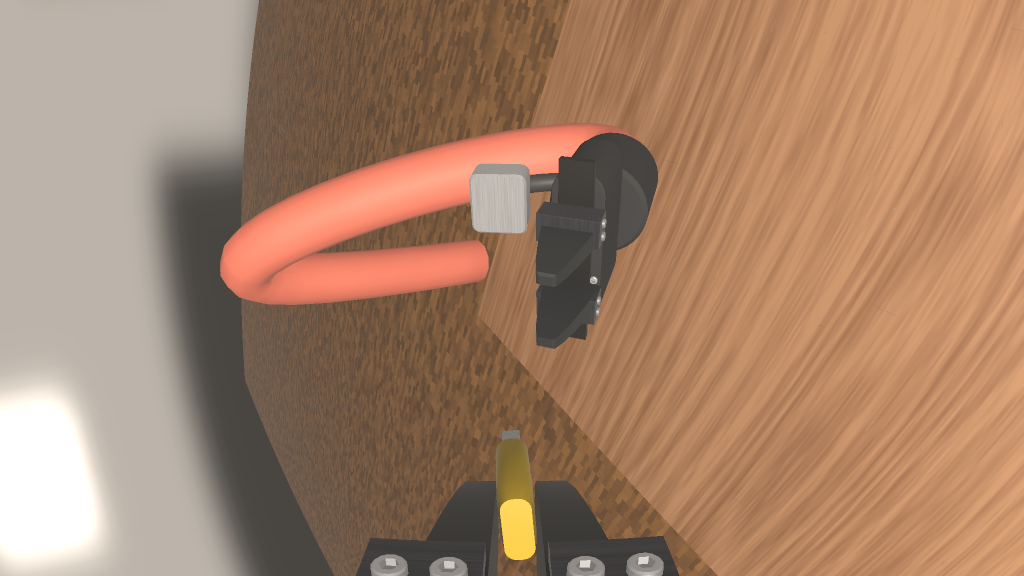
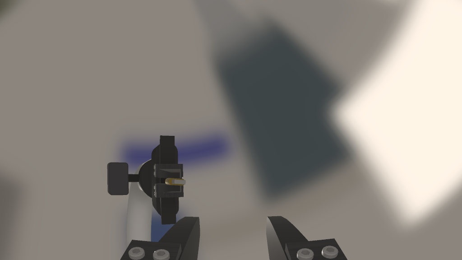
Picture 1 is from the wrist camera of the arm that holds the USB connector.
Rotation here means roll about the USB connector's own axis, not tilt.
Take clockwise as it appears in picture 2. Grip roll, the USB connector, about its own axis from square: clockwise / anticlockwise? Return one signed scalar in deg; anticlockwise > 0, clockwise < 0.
-5
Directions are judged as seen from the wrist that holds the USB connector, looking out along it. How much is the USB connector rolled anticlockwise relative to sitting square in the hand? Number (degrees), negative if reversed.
5
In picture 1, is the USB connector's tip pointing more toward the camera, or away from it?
away
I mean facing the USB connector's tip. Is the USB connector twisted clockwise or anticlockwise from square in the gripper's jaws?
clockwise
